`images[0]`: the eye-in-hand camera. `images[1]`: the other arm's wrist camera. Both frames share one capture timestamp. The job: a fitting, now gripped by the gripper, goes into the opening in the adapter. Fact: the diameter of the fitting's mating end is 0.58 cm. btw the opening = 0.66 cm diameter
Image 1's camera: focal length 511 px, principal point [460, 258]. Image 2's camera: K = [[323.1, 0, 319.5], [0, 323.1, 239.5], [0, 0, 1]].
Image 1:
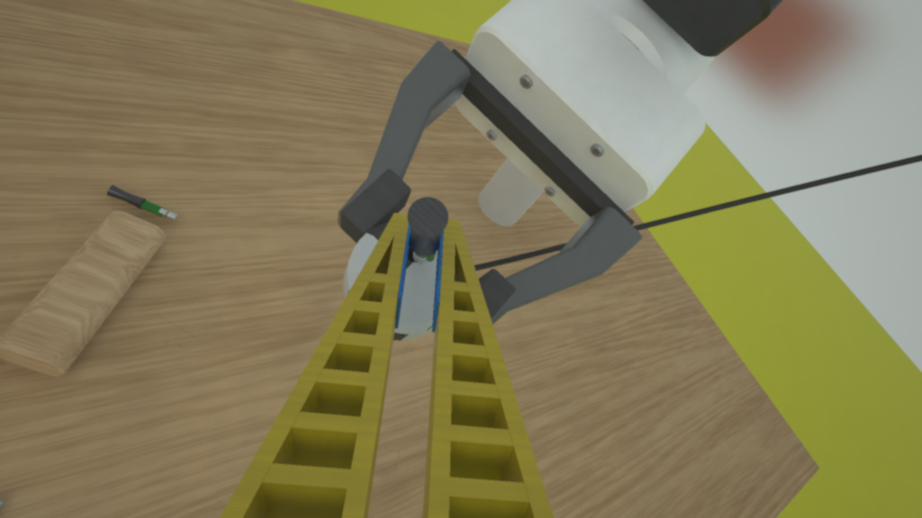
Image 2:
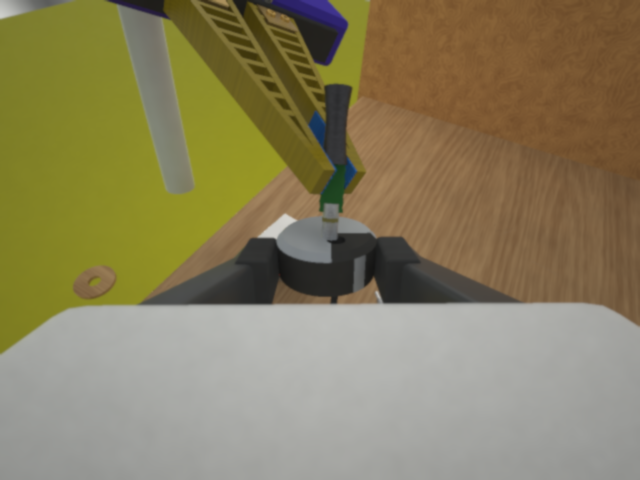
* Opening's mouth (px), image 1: [414, 252]
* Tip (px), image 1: [422, 255]
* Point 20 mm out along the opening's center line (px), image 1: [430, 230]
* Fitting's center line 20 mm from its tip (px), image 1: [424, 243]
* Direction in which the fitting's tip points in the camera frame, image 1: [-0.10, 0.17, 0.98]
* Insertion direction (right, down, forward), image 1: [-0.30, 0.29, 0.91]
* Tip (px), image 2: [329, 238]
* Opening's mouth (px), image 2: [336, 239]
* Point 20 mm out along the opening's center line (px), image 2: [336, 185]
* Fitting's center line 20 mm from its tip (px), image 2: [332, 181]
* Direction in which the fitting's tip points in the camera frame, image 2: [-0.05, 0.98, 0.21]
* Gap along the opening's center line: 1 mm
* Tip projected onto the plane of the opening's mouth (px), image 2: [329, 240]
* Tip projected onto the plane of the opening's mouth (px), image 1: [421, 256]
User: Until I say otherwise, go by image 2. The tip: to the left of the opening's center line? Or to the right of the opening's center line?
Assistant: Left
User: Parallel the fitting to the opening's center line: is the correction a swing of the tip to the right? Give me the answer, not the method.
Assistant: Yes
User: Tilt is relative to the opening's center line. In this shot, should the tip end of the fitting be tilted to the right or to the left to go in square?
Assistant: It should be tilted to the right.
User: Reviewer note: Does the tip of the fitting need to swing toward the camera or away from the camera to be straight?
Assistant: The tip needs to swing 14° away from the camera.
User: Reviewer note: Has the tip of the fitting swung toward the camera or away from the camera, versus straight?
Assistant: The tip has swung 14° toward the camera.
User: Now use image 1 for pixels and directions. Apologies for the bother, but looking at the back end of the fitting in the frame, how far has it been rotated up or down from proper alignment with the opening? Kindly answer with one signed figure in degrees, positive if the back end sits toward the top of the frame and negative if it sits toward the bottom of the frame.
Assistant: -8°
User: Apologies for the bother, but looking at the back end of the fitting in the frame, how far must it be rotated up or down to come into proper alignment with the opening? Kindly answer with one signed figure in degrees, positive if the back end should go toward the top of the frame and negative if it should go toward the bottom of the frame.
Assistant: +8°
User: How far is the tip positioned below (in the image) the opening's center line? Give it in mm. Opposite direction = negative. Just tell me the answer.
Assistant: 1
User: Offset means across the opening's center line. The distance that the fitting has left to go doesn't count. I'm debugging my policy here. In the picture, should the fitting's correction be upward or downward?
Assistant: Upward
